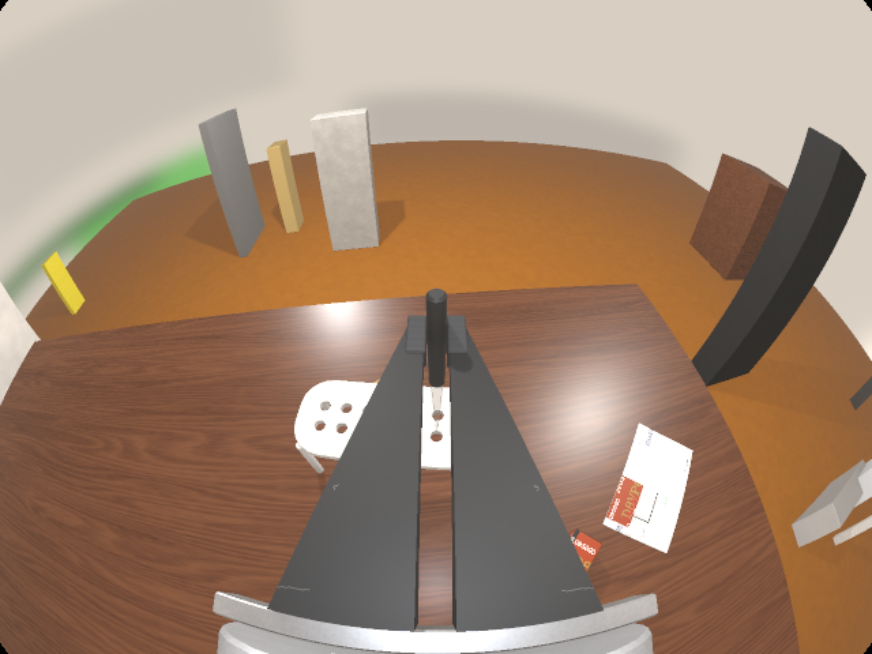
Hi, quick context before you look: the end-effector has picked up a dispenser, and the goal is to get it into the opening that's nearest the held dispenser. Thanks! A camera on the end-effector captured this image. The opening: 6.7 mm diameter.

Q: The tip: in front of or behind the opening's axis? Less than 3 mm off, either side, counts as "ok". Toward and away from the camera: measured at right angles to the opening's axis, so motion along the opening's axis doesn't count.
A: ok
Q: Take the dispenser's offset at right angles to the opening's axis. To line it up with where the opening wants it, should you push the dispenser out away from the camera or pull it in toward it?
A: Pull in
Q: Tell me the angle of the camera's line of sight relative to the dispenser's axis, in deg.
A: 27°
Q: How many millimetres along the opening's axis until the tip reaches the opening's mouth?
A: 5.0 mm
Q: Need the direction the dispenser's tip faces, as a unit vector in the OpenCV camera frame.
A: [0.00, 0.70, 0.71]
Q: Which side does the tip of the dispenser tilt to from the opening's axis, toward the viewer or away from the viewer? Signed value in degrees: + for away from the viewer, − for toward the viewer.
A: 0
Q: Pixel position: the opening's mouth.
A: (436, 436)
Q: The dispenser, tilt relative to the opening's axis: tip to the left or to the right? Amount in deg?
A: 0°
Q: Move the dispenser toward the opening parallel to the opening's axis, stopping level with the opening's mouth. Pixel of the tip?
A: (437, 433)
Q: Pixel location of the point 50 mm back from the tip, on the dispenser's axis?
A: (436, 372)
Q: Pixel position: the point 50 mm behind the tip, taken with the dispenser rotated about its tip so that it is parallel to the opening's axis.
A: (437, 372)
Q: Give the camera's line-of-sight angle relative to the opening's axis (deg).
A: 26°
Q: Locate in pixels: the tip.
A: (437, 429)
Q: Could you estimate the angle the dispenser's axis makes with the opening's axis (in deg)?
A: 0°
